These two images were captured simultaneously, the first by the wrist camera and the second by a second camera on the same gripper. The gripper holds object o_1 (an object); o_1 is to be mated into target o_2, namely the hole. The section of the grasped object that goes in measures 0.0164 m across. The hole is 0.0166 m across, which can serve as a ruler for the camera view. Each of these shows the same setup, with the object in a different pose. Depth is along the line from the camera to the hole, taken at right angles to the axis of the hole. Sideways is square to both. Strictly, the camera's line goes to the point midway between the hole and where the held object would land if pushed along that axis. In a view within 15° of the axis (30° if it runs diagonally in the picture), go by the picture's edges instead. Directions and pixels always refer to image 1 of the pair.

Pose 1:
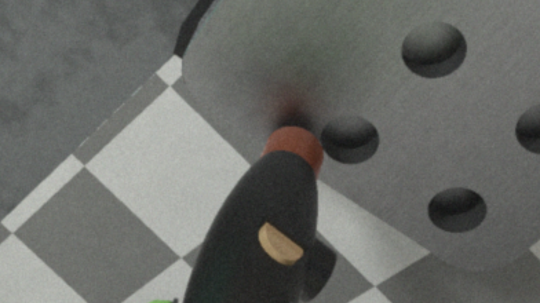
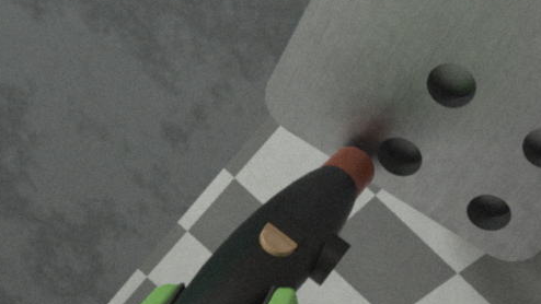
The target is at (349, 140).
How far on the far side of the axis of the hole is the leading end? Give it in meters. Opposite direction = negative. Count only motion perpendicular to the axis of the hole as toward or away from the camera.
+0.0013
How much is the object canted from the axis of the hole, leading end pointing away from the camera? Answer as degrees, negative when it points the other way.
+1

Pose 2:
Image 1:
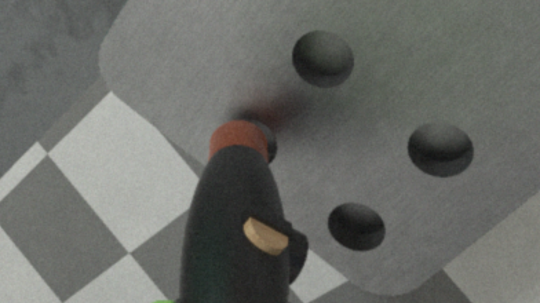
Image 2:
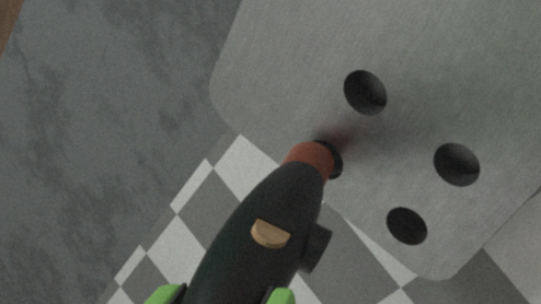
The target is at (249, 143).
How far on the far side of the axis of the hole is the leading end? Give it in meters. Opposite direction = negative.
-0.0006

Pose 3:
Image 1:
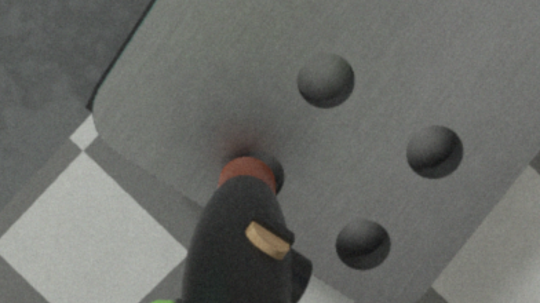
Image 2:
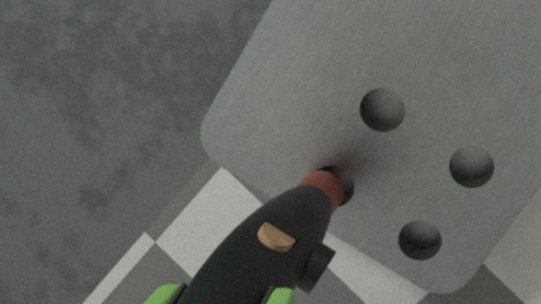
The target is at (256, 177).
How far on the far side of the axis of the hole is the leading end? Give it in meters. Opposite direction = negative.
+0.0001
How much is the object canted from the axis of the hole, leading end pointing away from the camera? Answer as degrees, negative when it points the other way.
-1

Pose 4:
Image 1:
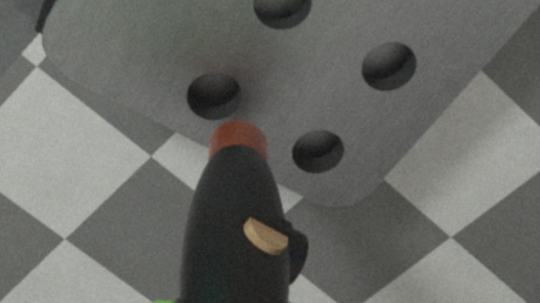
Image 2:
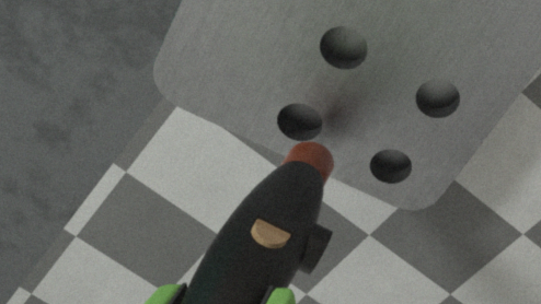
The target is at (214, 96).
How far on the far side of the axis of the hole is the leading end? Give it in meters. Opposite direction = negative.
+0.0086
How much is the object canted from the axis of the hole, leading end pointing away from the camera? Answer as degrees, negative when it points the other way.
+1

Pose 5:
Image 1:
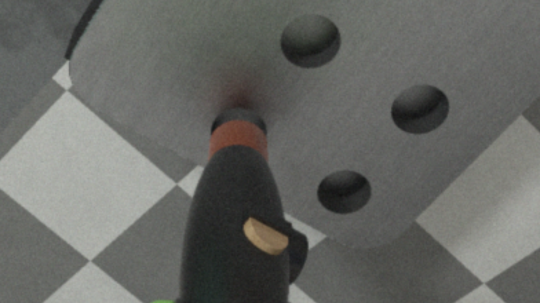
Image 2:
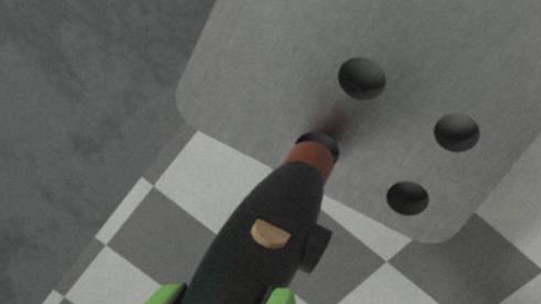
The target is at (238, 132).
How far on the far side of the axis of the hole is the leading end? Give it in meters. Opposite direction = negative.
0.0000
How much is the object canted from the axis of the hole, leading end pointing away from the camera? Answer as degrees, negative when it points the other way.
0
